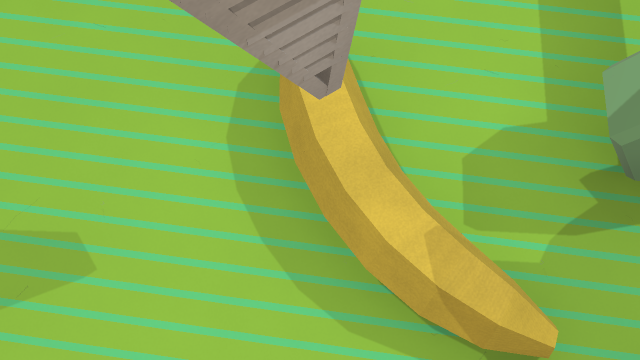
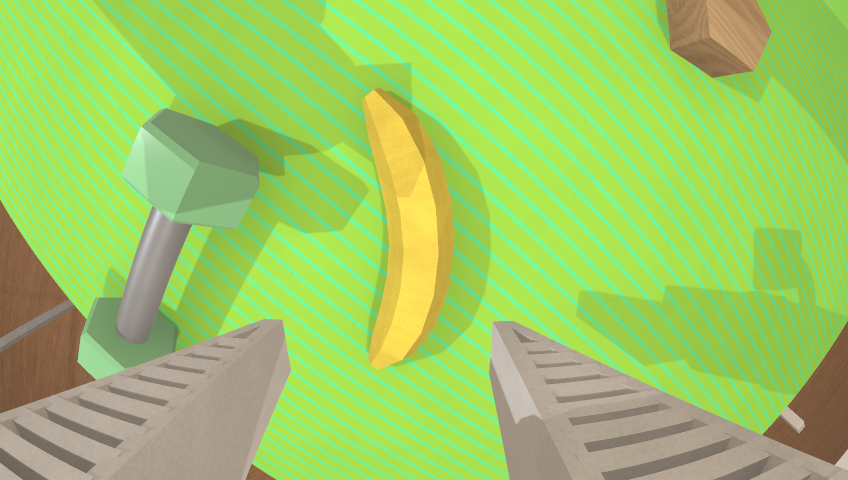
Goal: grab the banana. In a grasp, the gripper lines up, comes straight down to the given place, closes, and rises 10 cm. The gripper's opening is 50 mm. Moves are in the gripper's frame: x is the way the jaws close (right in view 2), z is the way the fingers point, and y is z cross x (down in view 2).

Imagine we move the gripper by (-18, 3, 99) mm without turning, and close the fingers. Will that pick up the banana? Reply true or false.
false

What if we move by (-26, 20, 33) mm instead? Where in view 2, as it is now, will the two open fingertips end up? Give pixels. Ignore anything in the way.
(259, 345) and (396, 351)

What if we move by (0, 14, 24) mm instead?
(317, 346) and (476, 348)
